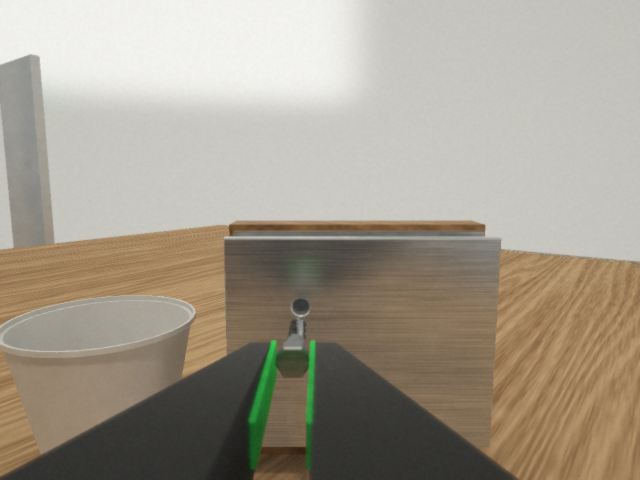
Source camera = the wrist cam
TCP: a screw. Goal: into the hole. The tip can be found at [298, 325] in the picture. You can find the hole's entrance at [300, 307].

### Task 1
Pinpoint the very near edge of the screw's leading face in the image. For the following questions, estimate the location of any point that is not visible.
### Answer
[299, 317]
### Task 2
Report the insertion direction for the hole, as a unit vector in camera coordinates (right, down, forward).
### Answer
[0.00, -0.14, 0.99]
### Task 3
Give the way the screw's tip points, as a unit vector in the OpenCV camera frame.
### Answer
[0.00, -0.14, 0.99]
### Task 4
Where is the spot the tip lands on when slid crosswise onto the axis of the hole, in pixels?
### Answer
[298, 325]
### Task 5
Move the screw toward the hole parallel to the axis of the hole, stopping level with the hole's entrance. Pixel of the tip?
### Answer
[300, 307]
